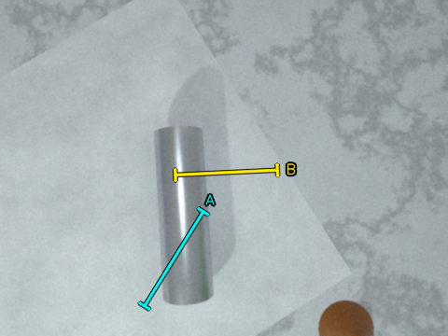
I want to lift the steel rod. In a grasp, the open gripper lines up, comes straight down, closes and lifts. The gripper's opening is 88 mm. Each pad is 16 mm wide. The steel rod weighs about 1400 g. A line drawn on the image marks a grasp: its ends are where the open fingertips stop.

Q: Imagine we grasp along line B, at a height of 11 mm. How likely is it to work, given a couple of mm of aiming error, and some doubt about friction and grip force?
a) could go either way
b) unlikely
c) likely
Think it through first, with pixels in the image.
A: Open fingertips: [175, 174] and [277, 170]
Way in: a finger hits the steel rod at [170, 162].
Answer: b
